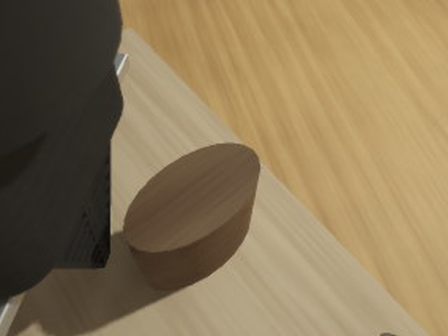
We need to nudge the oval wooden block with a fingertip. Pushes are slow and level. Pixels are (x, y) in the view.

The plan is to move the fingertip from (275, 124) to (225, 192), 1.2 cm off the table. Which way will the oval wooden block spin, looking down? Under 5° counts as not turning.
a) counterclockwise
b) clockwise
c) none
c
